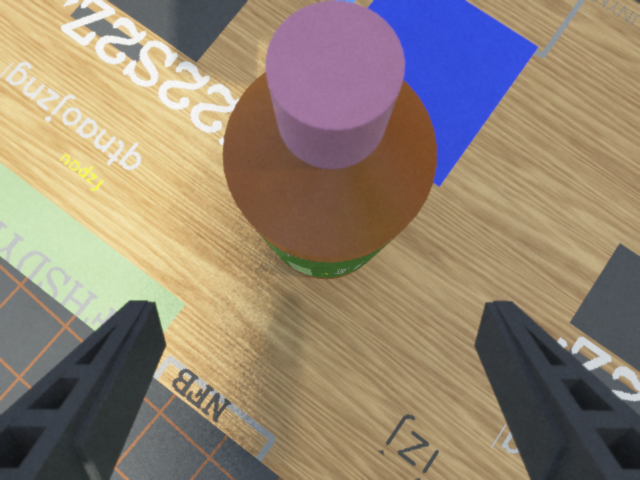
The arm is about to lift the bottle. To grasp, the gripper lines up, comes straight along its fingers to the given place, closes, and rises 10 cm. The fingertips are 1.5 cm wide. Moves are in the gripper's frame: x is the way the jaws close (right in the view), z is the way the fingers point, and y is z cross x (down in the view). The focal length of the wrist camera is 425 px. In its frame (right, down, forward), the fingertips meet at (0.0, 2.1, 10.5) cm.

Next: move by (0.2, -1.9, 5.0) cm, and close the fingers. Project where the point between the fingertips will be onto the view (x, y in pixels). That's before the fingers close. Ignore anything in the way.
(326, 172)

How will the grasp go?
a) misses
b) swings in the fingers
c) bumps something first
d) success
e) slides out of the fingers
d

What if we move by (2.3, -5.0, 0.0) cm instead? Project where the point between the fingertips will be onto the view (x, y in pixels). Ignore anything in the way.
(446, 117)

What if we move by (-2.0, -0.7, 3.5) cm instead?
(256, 228)

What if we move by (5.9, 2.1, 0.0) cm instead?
(537, 381)

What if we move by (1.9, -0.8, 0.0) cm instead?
(401, 297)
